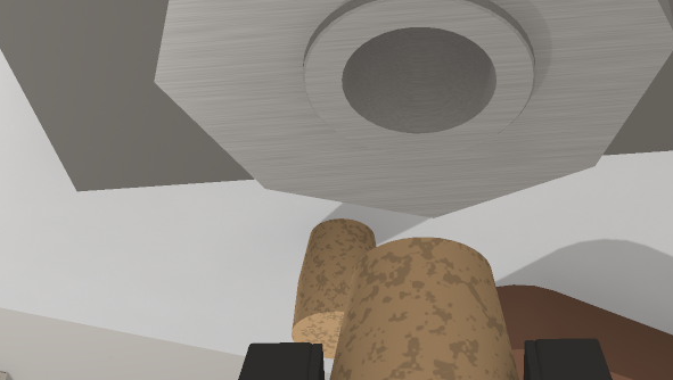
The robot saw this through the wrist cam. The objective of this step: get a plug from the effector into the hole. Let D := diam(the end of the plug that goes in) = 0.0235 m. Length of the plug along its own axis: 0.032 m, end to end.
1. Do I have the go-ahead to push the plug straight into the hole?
Yes. It's lined up and straight, so slide it straight in.
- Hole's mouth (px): (419, 83)
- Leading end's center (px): (422, 277)
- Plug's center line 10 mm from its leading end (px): (423, 344)
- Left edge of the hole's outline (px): (342, 84)
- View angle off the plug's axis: 57 degrees
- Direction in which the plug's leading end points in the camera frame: [0.00, -0.74, 0.67]
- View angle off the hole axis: 47 degrees
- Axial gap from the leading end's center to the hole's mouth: 35.7 mm
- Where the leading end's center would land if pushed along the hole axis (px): (419, 82)
